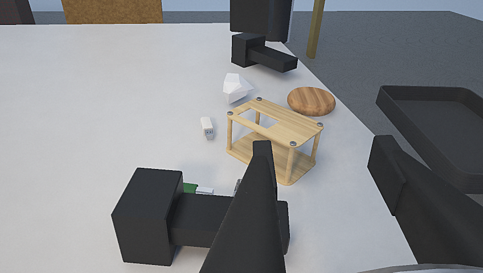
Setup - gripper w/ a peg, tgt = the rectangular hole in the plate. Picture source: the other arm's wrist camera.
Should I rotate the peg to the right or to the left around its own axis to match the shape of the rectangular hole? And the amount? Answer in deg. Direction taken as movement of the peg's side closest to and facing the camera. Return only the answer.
Left, 23 deg
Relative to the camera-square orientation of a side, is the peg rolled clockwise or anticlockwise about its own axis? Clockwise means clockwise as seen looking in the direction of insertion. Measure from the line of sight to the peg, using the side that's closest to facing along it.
Clockwise
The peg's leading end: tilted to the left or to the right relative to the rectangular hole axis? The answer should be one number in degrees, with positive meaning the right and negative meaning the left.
2
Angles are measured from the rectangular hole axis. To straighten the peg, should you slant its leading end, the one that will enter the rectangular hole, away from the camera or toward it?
away
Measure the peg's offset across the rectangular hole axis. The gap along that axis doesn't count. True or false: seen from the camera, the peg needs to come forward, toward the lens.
True
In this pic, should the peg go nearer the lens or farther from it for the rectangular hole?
Nearer
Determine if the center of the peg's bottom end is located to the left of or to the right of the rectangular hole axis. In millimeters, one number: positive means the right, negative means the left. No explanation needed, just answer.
-12.9
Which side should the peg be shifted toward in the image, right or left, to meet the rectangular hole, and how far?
Right, 12.9 mm
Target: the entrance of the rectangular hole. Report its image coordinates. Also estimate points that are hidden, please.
(258, 117)
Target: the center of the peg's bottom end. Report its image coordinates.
(251, 31)
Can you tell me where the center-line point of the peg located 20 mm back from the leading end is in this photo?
(251, 8)
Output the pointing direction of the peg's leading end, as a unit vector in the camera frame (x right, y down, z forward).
[-0.01, 0.86, 0.50]
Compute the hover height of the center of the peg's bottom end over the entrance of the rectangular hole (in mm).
81.9 mm
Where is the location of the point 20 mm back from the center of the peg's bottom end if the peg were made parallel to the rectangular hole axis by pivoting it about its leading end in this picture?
(252, 8)
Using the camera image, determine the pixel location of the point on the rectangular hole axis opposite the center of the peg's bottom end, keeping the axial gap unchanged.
(265, 36)
